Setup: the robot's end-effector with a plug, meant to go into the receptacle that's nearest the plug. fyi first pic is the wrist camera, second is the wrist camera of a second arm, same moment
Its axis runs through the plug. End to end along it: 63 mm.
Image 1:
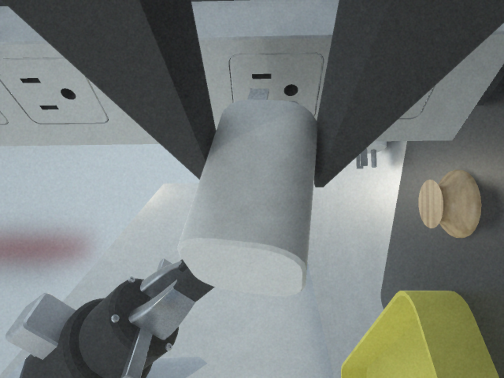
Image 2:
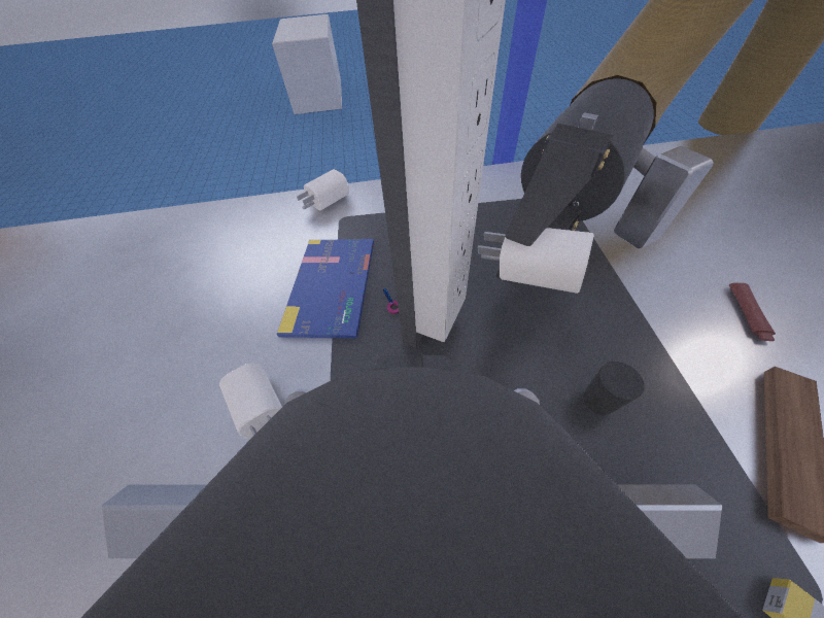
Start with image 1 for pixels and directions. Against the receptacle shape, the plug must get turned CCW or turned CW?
CW

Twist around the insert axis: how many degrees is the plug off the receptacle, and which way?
5°, counterclockwise

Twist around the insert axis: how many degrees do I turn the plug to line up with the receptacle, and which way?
5°, clockwise

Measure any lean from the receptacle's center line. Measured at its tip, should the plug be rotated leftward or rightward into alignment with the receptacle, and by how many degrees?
Leftward, 9°

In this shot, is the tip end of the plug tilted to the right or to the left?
It's tilted to the right.

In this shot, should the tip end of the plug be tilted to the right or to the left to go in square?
It should be tilted to the left.

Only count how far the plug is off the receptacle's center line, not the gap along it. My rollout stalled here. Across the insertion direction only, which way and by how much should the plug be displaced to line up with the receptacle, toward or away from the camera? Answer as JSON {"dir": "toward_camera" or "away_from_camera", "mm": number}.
{"dir": "away_from_camera", "mm": 2}

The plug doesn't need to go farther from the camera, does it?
Yes, it does.
